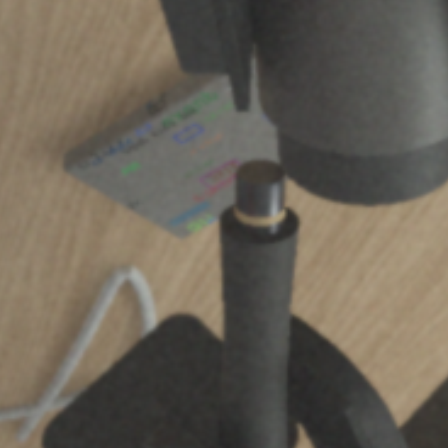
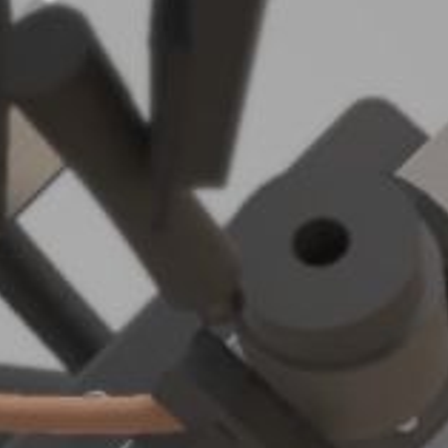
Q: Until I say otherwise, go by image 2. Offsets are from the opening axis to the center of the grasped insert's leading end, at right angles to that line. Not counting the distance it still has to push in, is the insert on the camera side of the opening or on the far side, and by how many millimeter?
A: On the camera side, 3.6 mm.
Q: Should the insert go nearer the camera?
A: No
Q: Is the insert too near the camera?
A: Yes
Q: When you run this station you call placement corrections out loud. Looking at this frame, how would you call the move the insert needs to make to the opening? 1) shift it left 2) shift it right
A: 2
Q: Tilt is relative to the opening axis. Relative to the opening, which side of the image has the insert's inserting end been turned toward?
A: Right
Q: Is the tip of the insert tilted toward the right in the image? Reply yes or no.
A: yes
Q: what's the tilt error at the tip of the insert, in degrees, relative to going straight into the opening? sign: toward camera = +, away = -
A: +3°
